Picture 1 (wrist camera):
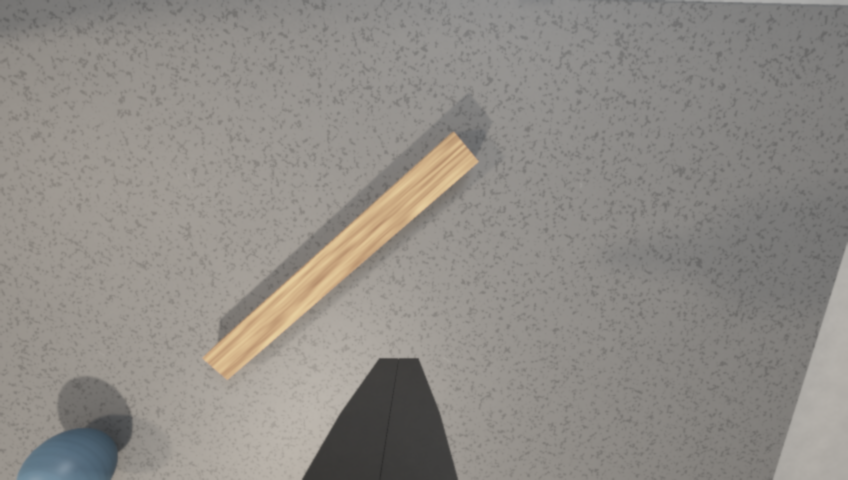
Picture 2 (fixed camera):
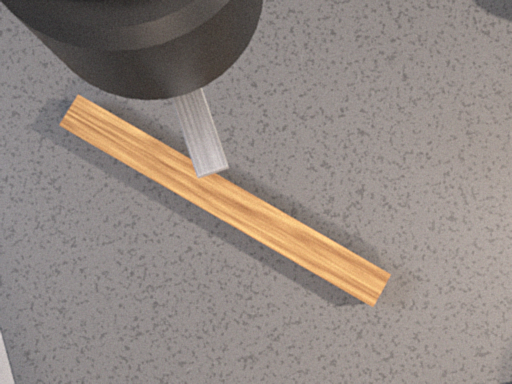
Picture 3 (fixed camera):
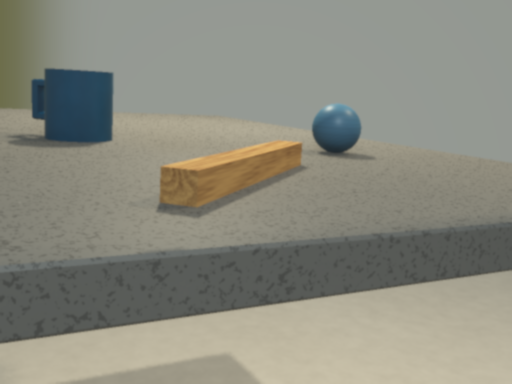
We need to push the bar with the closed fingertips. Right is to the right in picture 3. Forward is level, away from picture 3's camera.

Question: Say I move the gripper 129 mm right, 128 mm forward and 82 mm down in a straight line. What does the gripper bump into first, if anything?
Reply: Nothing
